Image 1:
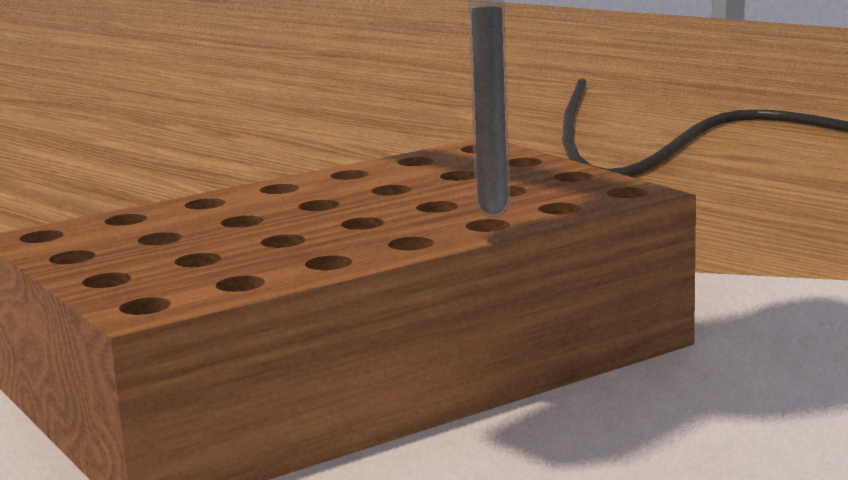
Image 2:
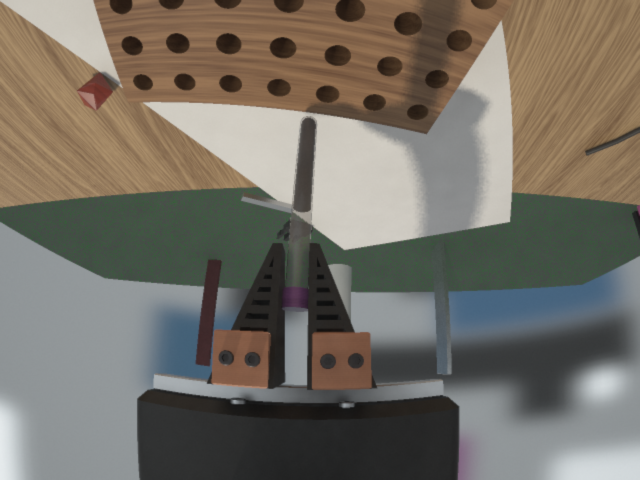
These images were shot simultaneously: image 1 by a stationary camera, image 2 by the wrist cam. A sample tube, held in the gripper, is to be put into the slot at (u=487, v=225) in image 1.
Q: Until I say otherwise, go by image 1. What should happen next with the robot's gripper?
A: Move the sample tube 1.4 mm left and 13.7 mm farther from the camera. Then slide it straight in.
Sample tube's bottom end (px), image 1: (493, 216)
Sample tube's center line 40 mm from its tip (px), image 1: (488, 51)
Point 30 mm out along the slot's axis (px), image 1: (483, 108)
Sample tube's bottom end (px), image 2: (309, 118)
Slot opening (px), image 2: (327, 94)
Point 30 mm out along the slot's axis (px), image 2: (325, 141)
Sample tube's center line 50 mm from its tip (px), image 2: (302, 208)
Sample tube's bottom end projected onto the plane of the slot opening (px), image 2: (309, 109)
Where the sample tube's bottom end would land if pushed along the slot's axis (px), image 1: (494, 241)
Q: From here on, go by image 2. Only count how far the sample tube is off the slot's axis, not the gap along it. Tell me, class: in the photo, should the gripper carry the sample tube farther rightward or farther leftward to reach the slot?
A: It should carry it farther rightward.
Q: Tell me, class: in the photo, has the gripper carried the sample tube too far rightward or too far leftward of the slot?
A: It has carried it too far leftward.
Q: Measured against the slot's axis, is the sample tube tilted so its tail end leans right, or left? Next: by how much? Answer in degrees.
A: 0 degrees
